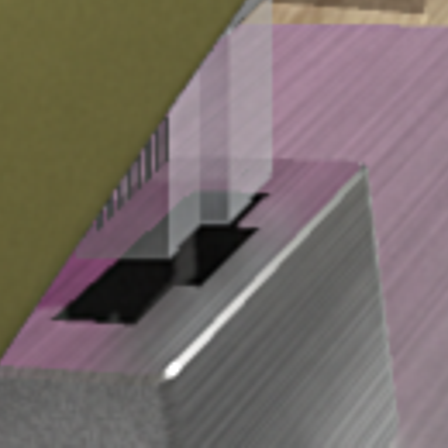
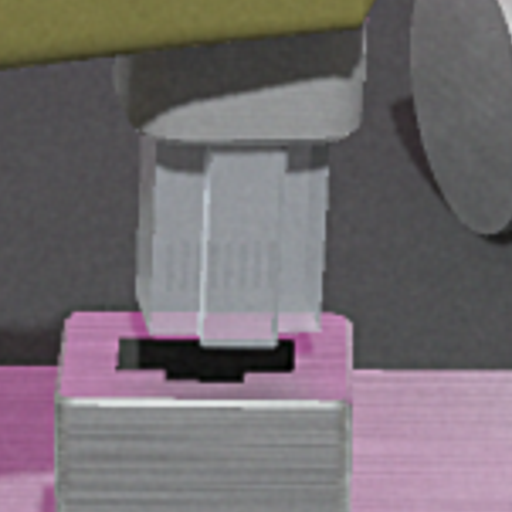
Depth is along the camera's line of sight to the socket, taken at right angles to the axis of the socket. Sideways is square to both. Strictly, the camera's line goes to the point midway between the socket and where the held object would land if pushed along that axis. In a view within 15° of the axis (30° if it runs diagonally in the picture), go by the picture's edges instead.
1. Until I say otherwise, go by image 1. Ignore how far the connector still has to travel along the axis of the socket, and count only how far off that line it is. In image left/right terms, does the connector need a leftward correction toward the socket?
Yes
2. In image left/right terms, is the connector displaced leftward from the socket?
No
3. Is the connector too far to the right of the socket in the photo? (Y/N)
Y
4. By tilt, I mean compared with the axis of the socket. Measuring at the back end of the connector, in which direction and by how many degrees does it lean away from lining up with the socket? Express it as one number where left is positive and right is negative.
-6°
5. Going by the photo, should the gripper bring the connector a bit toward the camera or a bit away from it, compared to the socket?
A bit toward the camera, 0.9 mm.
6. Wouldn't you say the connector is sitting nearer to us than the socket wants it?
No
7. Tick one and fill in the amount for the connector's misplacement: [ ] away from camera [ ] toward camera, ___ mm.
Away from camera, 0.9 mm
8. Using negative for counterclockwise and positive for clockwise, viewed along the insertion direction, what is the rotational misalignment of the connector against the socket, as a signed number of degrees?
-10°
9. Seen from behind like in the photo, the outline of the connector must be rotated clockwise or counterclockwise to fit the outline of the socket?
clockwise
